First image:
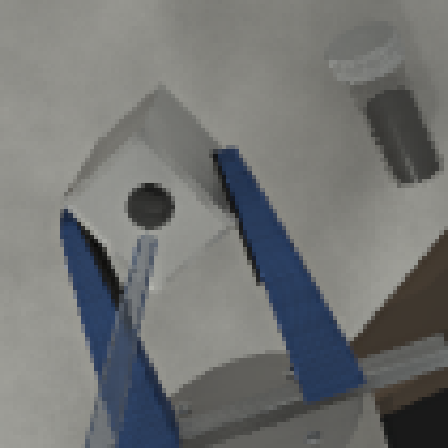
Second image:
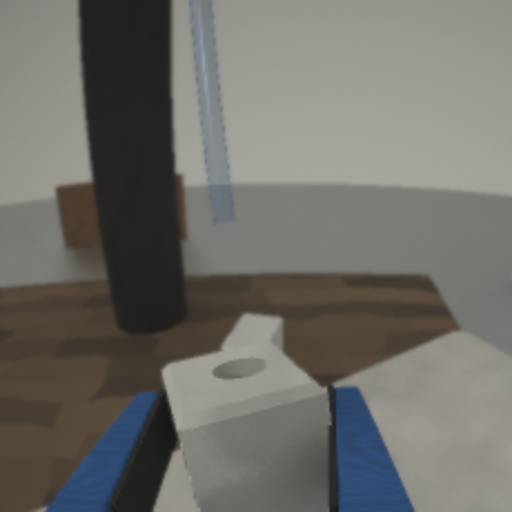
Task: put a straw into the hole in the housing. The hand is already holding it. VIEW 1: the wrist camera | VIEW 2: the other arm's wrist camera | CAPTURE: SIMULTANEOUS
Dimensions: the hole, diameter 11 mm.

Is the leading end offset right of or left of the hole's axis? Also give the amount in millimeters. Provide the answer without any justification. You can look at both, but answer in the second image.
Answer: 1.3 mm right

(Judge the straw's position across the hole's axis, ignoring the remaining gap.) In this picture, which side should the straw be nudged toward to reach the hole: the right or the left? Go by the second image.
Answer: It should be nudged toward the left.

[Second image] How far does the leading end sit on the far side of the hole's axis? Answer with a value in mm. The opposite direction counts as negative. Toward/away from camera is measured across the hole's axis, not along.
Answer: -0.4

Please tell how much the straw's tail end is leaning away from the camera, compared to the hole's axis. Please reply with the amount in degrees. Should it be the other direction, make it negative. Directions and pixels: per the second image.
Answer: 0
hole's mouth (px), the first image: (150, 206)
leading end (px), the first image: (147, 243)
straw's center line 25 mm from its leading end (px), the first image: (136, 287)
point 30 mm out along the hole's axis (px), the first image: (139, 248)
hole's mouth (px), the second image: (239, 368)
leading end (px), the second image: (224, 222)
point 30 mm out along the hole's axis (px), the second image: (215, 211)
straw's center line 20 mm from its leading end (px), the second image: (211, 112)
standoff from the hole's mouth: 27.7 mm
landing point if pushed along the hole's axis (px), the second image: (246, 367)
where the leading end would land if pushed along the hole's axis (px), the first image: (156, 205)
